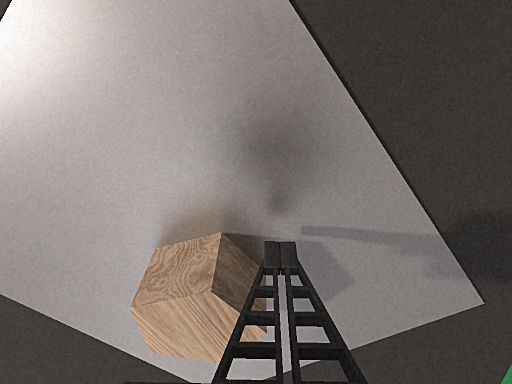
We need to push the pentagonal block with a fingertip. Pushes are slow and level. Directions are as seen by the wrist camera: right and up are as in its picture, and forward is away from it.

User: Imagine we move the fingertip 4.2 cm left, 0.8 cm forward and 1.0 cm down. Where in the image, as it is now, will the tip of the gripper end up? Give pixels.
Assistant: [206, 260]

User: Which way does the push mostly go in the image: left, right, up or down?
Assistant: left

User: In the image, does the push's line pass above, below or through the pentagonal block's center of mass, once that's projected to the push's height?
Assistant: Above it

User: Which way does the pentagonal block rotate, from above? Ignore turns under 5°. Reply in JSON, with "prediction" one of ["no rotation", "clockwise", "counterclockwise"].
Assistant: {"prediction": "counterclockwise"}

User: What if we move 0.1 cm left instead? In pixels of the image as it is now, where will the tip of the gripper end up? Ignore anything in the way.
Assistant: [277, 245]

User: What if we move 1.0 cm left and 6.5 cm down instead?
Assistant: [261, 361]

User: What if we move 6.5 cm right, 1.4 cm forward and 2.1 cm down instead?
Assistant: [384, 274]
